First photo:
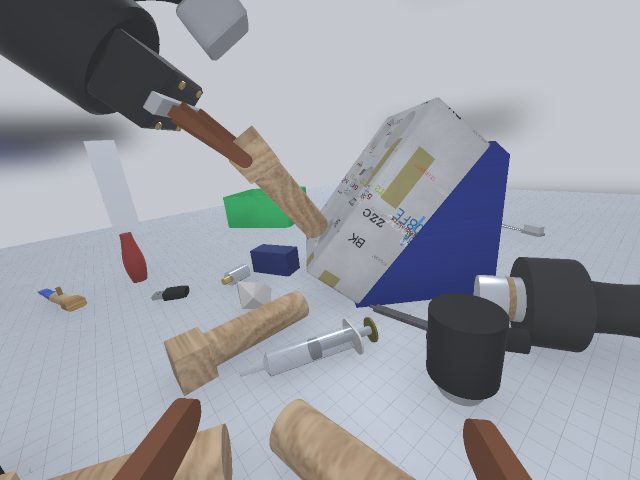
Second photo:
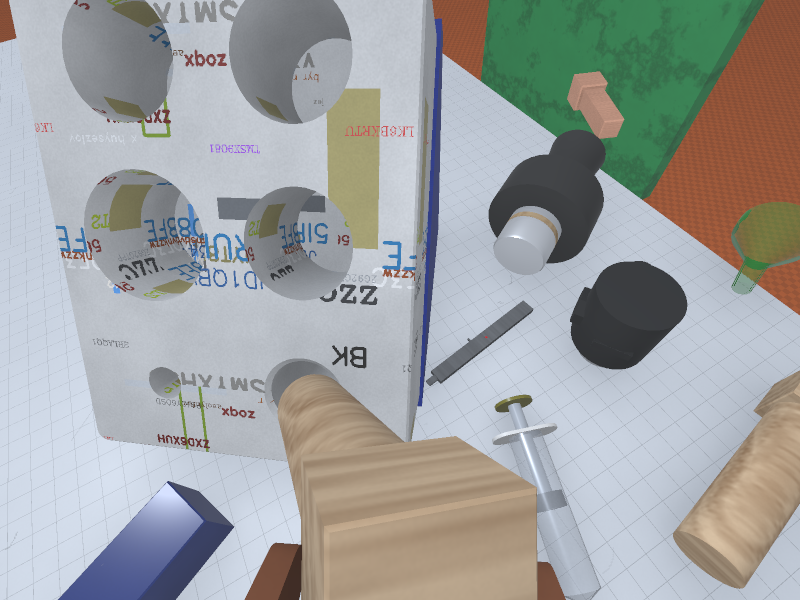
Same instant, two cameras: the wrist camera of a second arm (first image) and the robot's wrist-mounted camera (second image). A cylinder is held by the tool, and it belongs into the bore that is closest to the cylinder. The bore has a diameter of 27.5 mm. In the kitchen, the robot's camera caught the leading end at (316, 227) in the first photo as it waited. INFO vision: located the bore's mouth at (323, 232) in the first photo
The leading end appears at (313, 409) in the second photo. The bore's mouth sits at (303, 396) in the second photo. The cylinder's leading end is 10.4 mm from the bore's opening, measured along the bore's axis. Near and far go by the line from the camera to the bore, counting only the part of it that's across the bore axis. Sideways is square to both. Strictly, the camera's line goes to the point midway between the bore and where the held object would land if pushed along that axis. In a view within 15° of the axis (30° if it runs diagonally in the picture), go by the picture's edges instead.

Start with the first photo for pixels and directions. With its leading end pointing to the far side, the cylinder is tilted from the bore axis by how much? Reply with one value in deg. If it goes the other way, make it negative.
+30.3

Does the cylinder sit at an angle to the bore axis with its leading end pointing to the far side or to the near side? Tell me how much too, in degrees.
Far side, 30.3°

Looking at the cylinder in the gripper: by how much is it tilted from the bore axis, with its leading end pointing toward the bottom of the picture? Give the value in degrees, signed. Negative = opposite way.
+11.1

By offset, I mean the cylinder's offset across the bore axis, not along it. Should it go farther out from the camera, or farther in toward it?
Farther out from the camera, 8 mm.

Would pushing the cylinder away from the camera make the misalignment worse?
No
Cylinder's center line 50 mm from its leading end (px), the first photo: (285, 192)
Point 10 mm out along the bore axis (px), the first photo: (315, 227)
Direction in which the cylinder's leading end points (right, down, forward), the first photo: [0.50, 0.54, 0.68]
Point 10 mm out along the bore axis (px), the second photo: (293, 410)
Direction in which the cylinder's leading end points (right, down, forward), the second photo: [-0.33, 0.01, 0.94]
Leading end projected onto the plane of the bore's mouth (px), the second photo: (323, 394)
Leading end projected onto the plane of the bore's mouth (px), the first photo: (325, 233)
